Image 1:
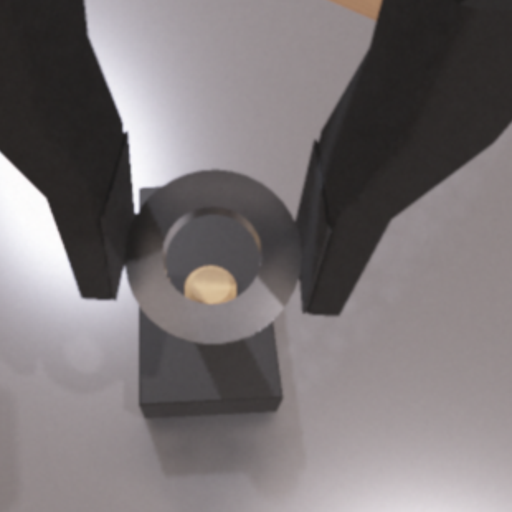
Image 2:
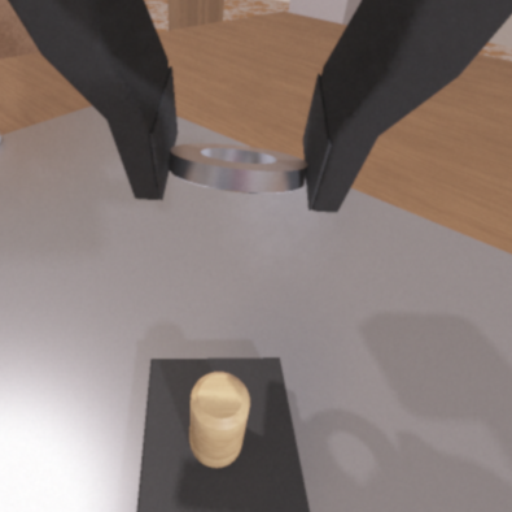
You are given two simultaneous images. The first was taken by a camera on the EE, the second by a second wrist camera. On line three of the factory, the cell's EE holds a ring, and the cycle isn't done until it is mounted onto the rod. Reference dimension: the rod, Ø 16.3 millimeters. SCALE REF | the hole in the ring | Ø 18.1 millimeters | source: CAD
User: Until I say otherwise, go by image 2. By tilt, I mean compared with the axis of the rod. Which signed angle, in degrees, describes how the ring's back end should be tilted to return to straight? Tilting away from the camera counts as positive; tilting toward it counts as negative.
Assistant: -19°
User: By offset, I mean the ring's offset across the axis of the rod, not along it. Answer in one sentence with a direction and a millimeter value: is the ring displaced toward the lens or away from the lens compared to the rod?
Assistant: It is displaced 25.0 mm away from the lens.
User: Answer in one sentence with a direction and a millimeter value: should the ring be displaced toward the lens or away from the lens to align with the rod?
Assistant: It should be displaced 25.0 mm toward the lens.
